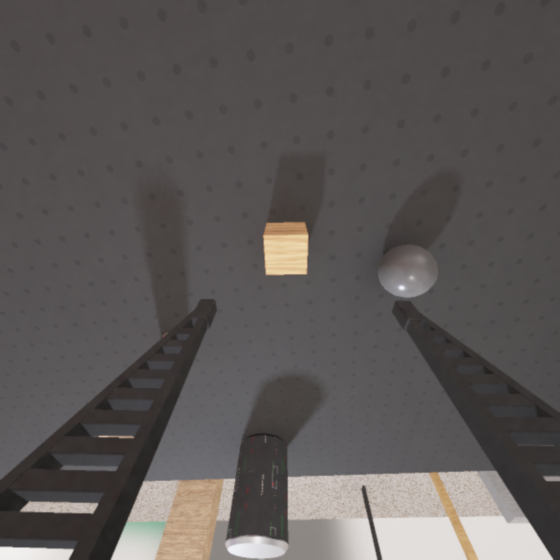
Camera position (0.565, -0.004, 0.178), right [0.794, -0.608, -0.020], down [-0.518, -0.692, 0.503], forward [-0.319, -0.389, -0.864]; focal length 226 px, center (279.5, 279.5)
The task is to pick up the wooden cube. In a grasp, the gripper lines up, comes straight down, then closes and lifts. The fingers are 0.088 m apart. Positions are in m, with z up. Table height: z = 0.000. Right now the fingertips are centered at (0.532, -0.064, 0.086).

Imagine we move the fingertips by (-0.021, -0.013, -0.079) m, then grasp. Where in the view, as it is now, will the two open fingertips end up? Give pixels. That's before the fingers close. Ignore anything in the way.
(234, 271) and (337, 272)

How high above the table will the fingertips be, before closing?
0.008 m

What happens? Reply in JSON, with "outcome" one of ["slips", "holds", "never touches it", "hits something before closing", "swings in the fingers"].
{"outcome": "never touches it"}

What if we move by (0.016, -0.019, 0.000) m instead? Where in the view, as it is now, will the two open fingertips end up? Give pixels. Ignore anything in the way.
(264, 313) and (438, 315)

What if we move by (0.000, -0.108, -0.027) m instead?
(322, 373) and (435, 374)

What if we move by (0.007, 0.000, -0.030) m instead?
(237, 269) and (383, 270)

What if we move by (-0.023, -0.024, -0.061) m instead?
(238, 292) and (347, 293)
